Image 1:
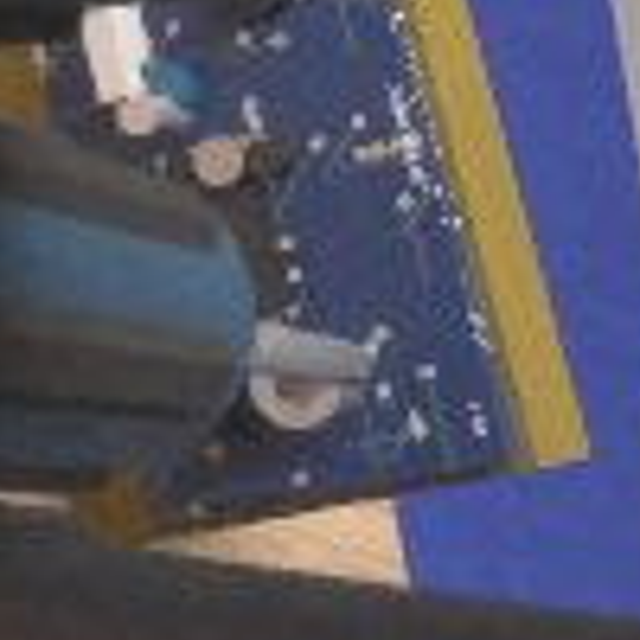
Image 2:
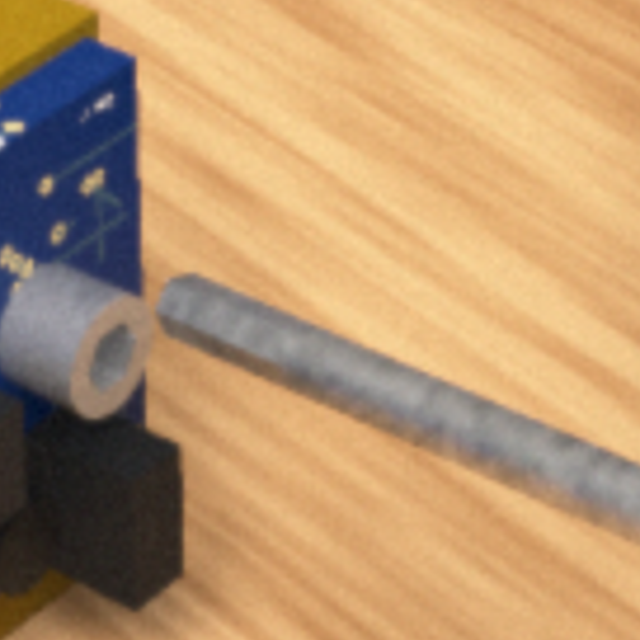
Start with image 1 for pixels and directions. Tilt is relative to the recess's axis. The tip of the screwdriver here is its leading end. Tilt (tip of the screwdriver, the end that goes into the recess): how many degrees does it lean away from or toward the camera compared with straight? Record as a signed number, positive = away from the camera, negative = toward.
3°

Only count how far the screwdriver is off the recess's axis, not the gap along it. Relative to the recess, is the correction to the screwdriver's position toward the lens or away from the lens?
Away from the lens

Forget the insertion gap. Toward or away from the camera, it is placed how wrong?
Too much toward the camera

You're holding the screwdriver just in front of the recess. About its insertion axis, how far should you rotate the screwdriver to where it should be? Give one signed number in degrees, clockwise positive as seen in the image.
-14°

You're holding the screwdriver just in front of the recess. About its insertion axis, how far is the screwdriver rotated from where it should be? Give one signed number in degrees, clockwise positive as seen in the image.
+14°

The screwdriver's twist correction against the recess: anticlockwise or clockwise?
The twist correction is anticlockwise.

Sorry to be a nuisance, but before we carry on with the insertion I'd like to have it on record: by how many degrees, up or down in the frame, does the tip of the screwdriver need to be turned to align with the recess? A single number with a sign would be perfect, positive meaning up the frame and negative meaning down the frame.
+4°

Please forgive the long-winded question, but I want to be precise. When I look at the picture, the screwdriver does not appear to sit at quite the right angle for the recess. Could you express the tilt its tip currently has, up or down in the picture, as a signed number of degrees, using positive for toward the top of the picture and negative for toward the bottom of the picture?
-4°

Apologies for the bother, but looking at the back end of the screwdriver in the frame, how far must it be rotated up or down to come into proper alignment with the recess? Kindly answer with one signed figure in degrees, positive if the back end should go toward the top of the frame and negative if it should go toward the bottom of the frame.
-4°

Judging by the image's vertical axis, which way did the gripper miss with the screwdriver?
Up

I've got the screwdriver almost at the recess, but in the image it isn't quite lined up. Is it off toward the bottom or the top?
top
